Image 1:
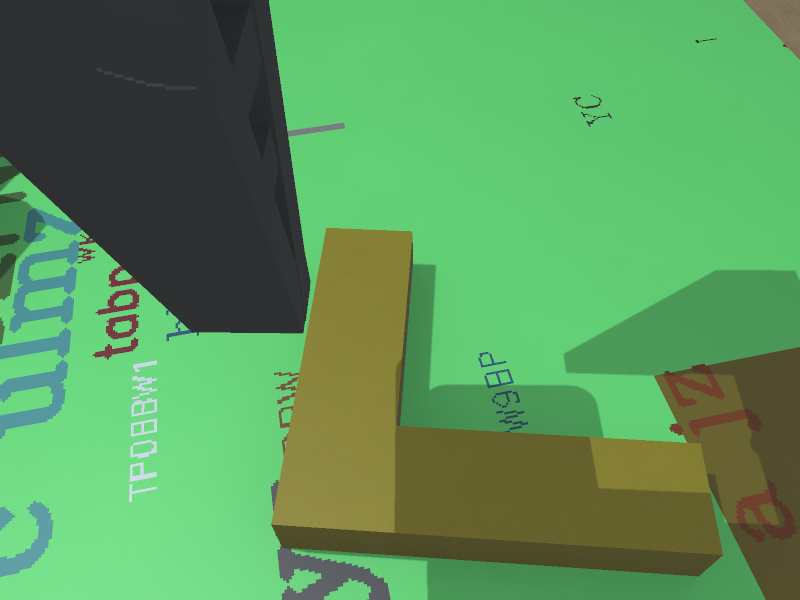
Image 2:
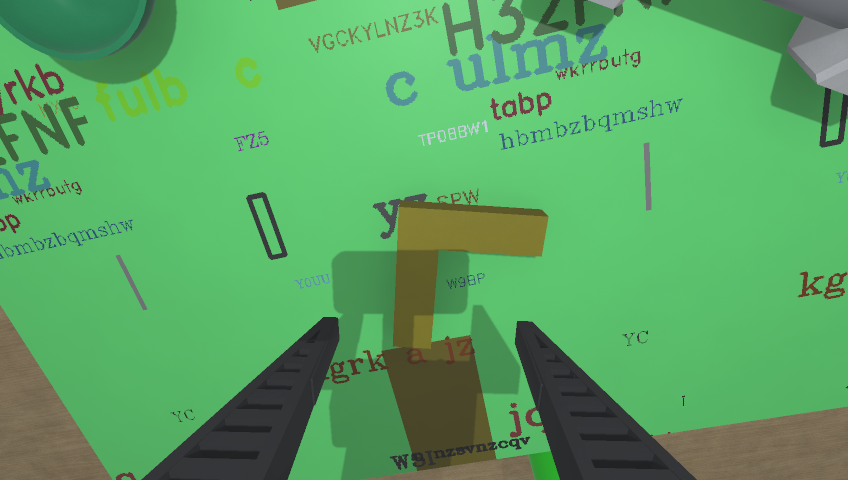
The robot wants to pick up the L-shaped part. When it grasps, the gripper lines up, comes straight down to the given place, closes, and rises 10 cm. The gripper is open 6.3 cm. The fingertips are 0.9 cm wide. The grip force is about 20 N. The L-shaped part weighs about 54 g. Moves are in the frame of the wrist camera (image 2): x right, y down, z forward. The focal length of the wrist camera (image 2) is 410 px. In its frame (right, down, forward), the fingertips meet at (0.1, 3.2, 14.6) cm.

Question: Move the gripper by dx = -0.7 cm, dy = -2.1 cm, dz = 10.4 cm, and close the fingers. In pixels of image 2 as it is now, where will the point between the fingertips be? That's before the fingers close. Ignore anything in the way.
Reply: (415, 258)

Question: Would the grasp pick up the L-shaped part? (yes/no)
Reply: yes
